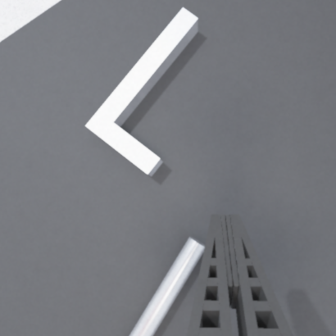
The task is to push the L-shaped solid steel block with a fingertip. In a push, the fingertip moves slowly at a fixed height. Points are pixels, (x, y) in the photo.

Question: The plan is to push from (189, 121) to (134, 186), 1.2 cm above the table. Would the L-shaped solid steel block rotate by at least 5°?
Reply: Yes.
